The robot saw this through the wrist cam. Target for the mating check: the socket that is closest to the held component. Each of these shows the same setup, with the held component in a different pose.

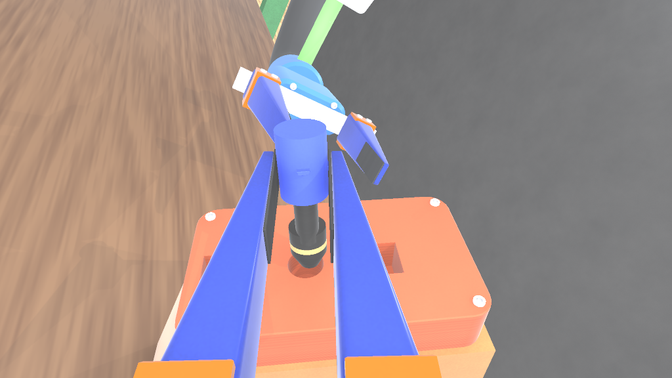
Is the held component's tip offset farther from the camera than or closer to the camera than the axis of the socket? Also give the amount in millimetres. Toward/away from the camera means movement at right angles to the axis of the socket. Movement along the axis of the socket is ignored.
closer, 0.2 mm
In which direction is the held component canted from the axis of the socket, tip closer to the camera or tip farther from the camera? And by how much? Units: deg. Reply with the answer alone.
closer, 7.4°
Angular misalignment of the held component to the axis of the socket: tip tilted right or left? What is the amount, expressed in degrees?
right, 1.2°
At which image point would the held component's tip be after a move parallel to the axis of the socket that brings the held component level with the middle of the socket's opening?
(309,263)

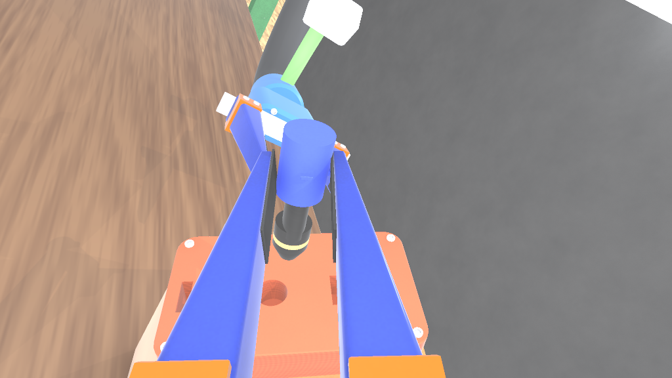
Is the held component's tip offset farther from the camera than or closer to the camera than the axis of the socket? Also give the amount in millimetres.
closer, 3.7 mm
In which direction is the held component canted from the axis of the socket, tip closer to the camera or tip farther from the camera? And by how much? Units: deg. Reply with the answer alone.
closer, 1.2°
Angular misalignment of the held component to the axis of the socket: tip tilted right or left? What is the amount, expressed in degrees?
left, 7.3°
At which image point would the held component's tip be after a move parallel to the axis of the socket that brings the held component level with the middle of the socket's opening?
(288,298)

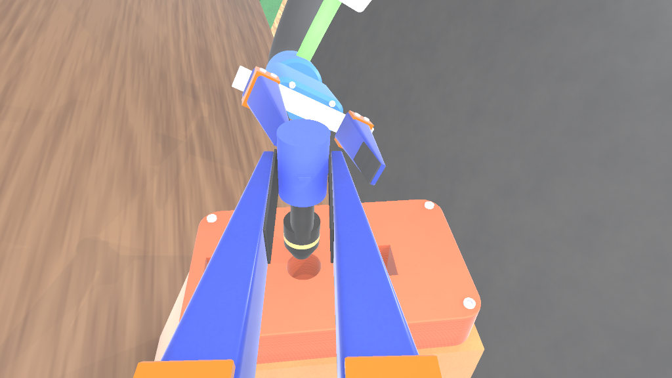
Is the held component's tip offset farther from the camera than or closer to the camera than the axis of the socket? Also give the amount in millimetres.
farther, 1.7 mm
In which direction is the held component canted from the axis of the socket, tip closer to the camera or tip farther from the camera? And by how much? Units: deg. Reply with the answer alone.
closer, 1.1°
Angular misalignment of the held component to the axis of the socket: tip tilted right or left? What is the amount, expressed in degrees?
left, 2.9°
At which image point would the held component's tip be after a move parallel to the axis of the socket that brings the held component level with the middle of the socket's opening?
(302,262)

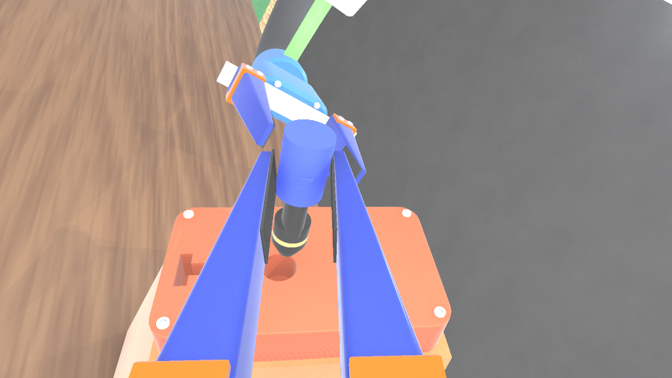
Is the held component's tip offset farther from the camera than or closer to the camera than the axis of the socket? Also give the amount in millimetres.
farther, 2.5 mm
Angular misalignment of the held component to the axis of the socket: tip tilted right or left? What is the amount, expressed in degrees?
left, 6.7°
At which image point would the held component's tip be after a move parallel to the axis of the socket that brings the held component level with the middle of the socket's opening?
(286,262)

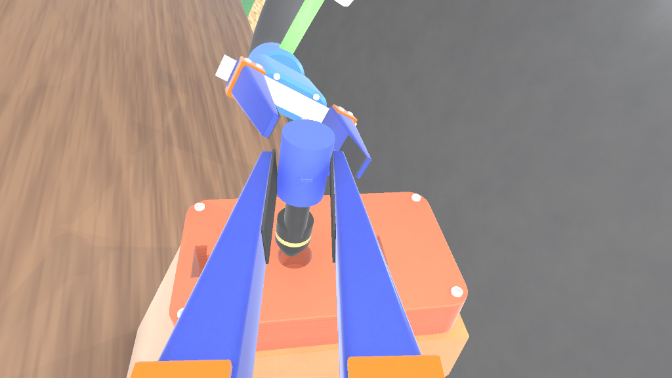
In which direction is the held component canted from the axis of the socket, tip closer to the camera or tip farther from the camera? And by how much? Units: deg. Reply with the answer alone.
farther, 0.8°
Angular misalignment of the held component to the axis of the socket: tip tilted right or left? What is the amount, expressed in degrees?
left, 5.4°
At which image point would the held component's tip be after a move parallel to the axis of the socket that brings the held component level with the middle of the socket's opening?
(290,254)

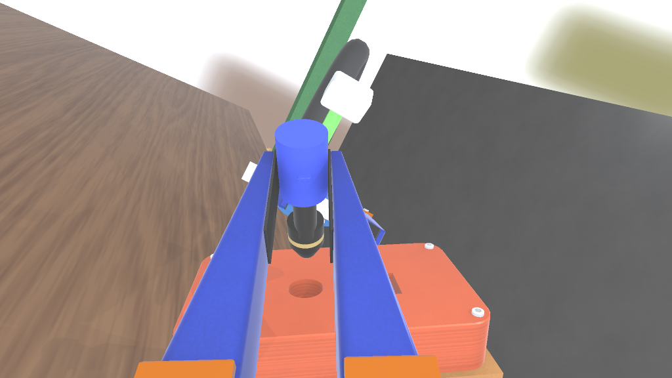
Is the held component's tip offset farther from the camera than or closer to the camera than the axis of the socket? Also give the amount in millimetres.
farther, 5.4 mm
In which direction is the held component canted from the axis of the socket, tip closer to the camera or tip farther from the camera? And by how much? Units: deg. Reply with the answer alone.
farther, 22.5°
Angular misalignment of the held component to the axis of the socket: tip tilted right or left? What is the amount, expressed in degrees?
right, 0.8°
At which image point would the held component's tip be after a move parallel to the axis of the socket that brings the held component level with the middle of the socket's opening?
(307,281)

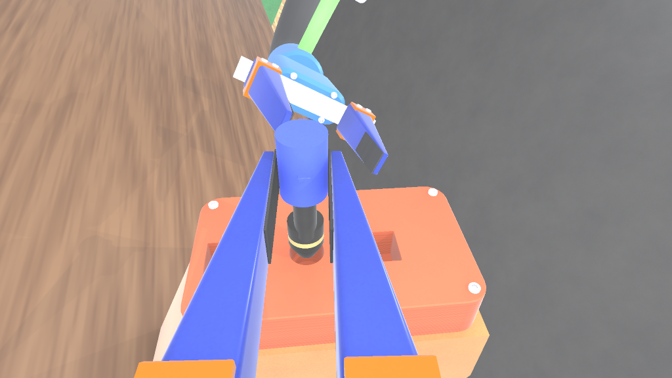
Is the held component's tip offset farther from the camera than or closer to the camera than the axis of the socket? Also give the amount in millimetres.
0.0 mm
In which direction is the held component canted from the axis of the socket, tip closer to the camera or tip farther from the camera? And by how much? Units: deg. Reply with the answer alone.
0.0°
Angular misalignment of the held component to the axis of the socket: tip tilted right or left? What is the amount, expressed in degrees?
0.0°
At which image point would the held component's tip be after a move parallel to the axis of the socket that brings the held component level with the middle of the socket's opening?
(306,251)

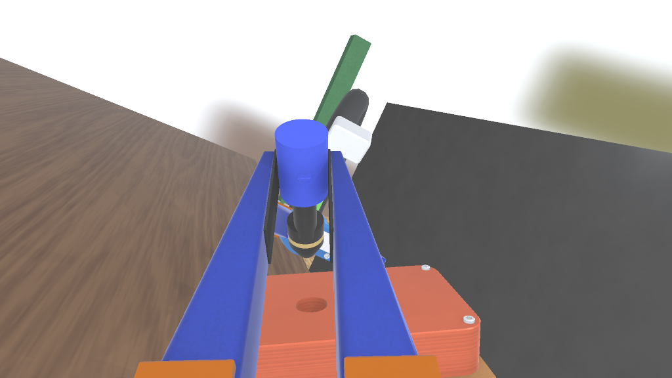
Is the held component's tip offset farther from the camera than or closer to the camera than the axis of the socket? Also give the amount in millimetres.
closer, 8.9 mm
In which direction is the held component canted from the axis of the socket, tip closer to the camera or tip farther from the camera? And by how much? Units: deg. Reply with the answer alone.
farther, 29.3°
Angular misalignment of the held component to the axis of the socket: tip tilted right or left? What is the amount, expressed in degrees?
left, 0.2°
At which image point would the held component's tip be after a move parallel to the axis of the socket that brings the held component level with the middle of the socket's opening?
(309,314)
